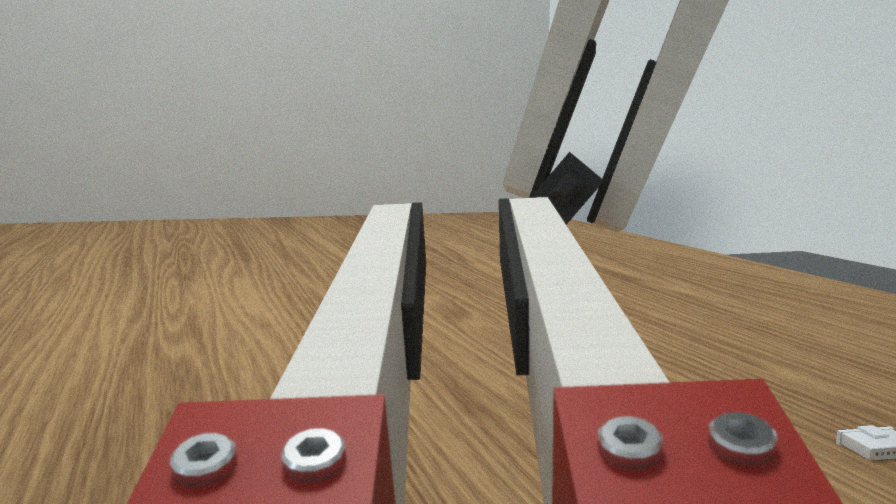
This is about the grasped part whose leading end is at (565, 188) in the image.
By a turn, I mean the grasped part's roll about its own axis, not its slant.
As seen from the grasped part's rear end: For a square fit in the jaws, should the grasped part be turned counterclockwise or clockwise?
clockwise
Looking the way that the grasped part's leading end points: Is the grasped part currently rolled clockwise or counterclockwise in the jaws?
counterclockwise
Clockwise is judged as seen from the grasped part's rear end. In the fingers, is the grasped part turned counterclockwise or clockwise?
counterclockwise
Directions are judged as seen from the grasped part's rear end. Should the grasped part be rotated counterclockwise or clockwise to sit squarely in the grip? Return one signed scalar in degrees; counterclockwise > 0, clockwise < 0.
-20
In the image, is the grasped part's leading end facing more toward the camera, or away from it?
toward
